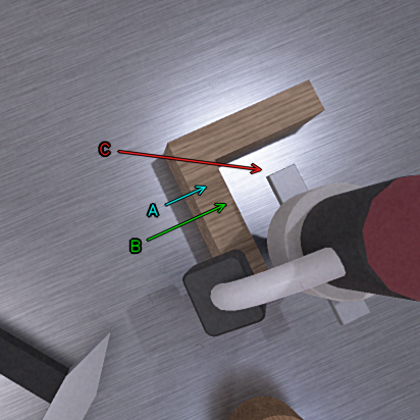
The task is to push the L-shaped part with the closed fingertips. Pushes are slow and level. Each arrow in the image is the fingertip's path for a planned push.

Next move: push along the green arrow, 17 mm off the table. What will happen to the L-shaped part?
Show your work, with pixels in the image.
The push goes from [147, 239] to [224, 204].
In the image, it goes mostly right.
The center of mass is at [231, 172].
The push's line passes below the center of mass.
Pushing right, below the center of mass, turns it counterclockwise.
Answer: It slides, and turns counterclockwise by about 5° (seen from above).
